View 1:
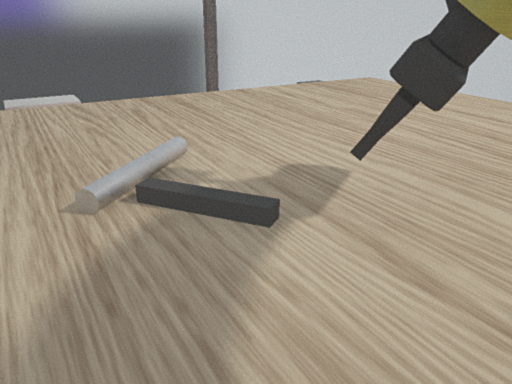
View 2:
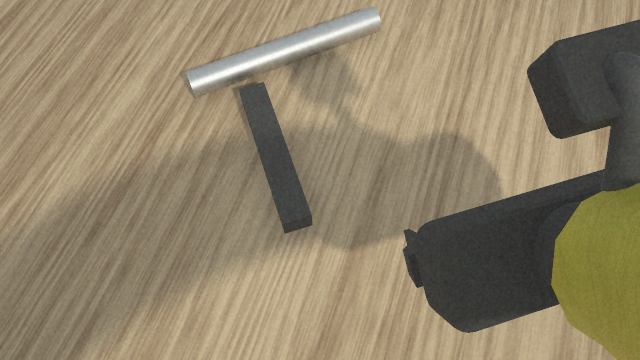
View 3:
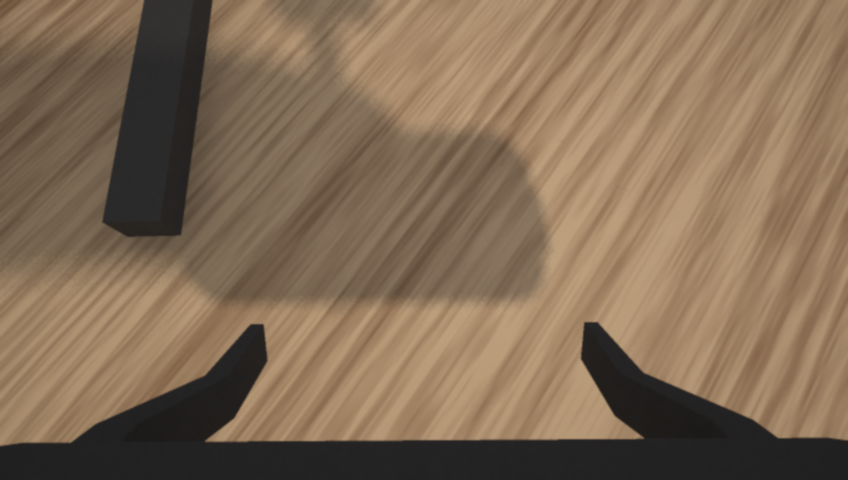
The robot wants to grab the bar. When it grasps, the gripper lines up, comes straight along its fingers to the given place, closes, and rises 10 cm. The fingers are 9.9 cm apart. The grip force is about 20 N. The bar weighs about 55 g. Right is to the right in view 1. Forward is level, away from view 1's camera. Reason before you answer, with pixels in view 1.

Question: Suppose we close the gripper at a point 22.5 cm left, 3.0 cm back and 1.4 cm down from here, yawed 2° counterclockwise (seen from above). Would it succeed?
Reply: Open fingertips: [109, 181] and [170, 151]
Their height above the table: 3.6 cm
Way in: clear.
Between the pads: nothing. They close 2.4 cm to the side of it.
Answer: No.
